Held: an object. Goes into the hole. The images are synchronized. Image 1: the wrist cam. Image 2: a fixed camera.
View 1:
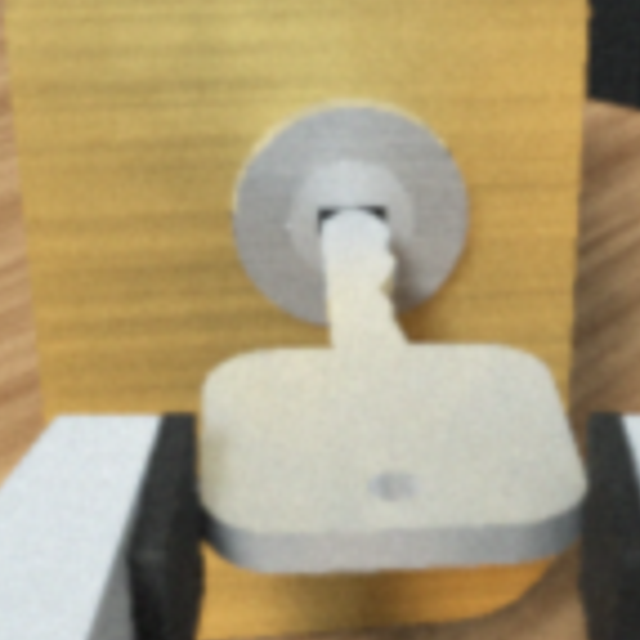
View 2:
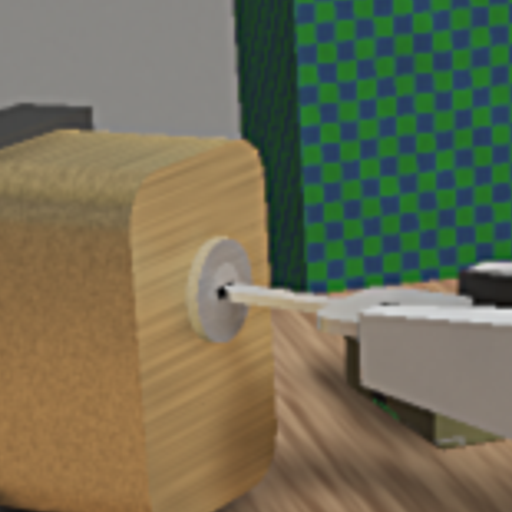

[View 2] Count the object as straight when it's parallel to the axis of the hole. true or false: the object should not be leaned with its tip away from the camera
true
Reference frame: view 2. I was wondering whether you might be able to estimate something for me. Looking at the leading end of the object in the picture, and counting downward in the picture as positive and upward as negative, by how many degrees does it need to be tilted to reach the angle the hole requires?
+2°
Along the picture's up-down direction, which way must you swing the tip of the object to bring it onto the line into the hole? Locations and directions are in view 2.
Downward
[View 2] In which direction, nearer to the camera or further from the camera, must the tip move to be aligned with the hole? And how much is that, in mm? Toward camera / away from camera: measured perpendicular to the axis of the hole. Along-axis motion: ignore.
0 mm
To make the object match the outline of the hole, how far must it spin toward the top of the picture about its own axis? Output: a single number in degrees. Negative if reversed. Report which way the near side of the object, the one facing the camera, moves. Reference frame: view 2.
0
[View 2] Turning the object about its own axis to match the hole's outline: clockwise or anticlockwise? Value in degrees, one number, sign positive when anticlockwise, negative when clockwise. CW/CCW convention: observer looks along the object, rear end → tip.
0
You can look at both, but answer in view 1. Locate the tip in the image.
(353,221)
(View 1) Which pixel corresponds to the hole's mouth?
(351,220)
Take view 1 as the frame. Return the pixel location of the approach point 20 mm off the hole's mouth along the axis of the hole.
(377,302)
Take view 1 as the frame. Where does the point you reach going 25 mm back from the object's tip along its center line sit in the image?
(369,332)
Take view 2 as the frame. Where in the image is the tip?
(226,291)
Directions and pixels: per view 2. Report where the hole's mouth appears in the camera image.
(225,291)
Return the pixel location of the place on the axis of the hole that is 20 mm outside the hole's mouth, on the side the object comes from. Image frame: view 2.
(301,298)
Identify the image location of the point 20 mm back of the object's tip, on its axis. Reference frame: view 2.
(299,301)
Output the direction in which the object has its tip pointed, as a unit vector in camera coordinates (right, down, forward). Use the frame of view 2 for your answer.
[-0.80, -0.18, 0.57]
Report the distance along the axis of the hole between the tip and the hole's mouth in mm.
0 mm
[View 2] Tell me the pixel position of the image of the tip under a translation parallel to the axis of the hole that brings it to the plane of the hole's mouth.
(225,291)
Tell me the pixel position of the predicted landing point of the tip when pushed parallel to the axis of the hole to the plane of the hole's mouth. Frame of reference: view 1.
(353,220)
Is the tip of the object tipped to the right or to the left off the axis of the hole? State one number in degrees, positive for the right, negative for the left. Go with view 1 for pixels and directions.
3
